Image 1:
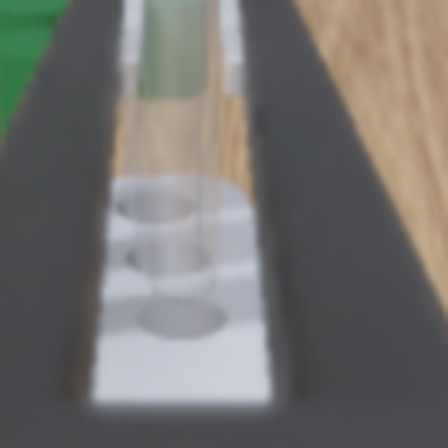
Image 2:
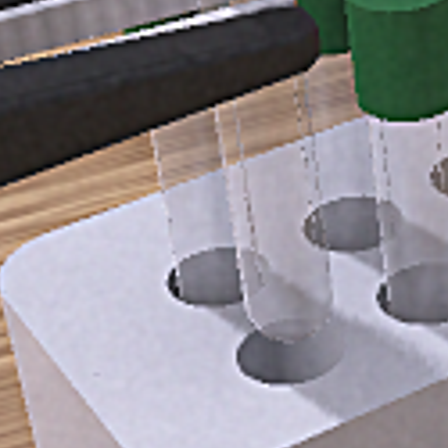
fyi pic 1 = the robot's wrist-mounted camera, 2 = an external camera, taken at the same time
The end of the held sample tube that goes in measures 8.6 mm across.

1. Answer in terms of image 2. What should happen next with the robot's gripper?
It's lined up and straight, so guide it straight in.
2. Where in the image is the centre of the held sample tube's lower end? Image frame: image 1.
(181, 300)
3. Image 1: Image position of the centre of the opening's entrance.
(182, 318)
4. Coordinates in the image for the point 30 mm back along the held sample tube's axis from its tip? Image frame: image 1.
(181, 62)
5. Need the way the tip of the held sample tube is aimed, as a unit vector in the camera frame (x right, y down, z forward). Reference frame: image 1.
[0.00, 0.95, 0.32]
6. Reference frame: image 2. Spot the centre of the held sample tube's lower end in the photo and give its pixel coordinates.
(293, 332)
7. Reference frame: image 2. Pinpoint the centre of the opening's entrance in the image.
(290, 351)
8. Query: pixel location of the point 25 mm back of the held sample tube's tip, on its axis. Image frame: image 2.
(262, 114)
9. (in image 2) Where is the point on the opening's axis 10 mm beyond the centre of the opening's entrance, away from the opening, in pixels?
(278, 268)
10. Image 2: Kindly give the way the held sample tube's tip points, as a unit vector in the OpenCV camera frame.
[0.06, 0.83, 0.55]
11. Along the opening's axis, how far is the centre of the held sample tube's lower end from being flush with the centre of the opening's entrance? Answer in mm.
2 mm
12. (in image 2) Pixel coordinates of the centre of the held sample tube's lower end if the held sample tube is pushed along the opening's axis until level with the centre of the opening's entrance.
(296, 349)
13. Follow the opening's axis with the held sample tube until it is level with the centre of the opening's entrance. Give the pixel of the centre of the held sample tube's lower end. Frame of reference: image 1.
(181, 316)
